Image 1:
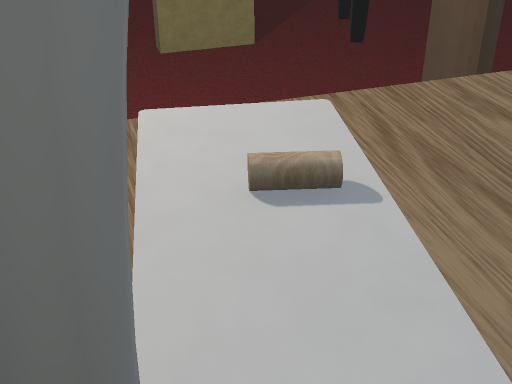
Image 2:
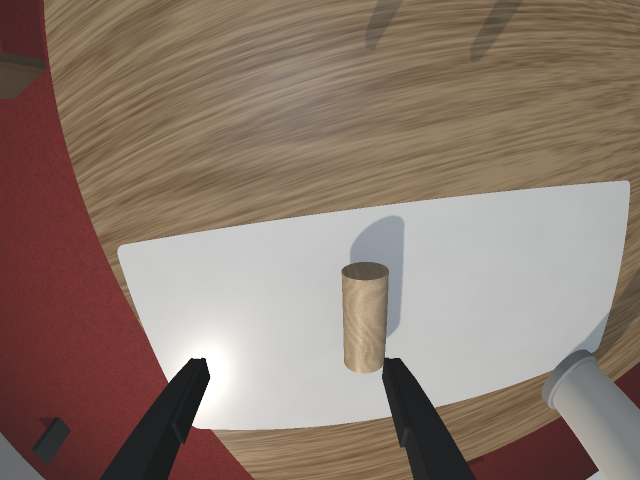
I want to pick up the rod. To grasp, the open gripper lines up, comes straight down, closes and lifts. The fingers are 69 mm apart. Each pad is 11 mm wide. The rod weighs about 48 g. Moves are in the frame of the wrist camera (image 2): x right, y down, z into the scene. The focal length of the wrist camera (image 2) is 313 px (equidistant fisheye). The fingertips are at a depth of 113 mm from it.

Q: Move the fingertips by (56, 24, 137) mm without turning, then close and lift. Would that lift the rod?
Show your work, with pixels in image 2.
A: Open fingertips: (334, 331) and (415, 326)
Their height above the table: 12 mm
Way in: clear.
The fingers overlap it by 23 mm from their tips.
Width at the pads: 35 mm
Once gripped, the pads press on it about 5° from head-on.
Weight: about 48 g
Center of mass: (365, 319), 14 mm horizontally from the middle of where it's gripped
The pads can hold that.
Answer: Yes.
